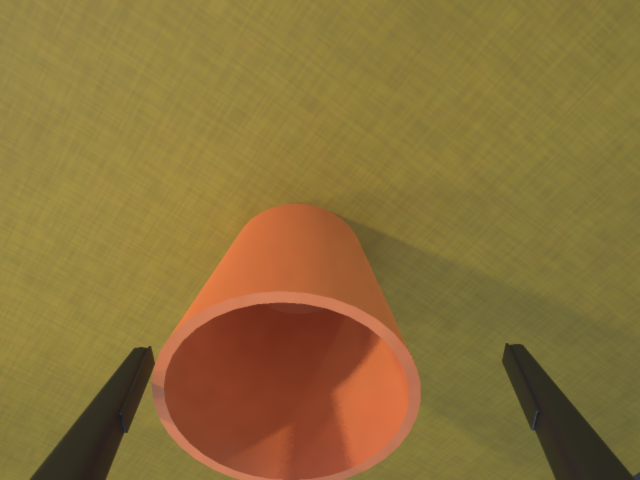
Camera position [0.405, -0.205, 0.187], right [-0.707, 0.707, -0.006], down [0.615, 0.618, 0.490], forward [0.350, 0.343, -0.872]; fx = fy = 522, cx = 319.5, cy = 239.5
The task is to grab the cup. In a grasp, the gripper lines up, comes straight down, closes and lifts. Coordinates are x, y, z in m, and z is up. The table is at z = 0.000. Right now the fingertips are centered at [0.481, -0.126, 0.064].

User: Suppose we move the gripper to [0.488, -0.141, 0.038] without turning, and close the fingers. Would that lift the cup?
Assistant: Yes
